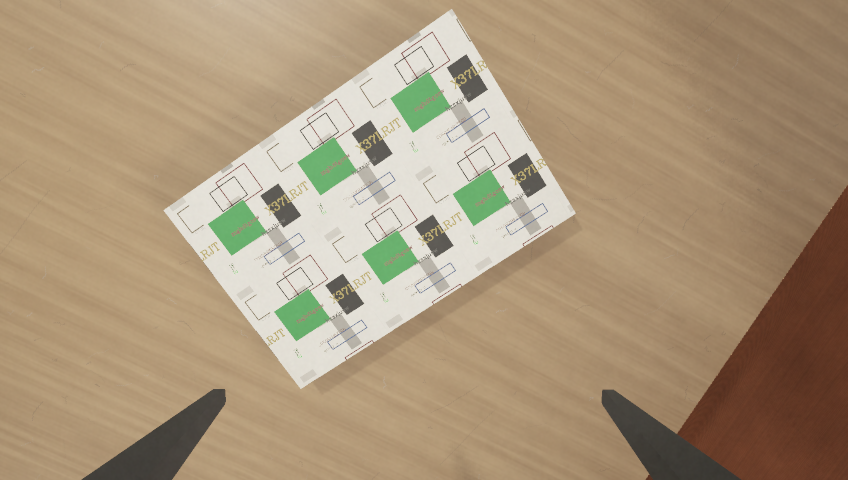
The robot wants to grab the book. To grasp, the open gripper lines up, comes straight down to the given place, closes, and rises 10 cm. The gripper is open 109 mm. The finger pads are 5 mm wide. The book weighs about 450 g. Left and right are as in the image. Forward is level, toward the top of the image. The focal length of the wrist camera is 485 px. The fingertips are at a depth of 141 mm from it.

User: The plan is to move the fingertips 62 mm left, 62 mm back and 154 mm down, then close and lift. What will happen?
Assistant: It slips out as the fingers close.

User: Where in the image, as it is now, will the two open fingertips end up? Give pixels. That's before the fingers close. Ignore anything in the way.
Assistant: (228, 366) and (404, 366)

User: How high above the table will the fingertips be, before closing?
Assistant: 15 mm

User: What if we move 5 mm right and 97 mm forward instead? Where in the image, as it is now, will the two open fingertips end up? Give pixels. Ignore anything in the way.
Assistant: (216, 39) and (645, 45)

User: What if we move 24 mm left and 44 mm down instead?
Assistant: (207, 337) and (496, 338)

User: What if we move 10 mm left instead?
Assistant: (189, 394) and (566, 395)

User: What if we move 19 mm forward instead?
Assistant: (220, 331) and (606, 333)

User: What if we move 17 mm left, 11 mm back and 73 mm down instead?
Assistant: (251, 337) and (499, 338)

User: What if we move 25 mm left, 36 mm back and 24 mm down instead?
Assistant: (186, 456) and (497, 456)
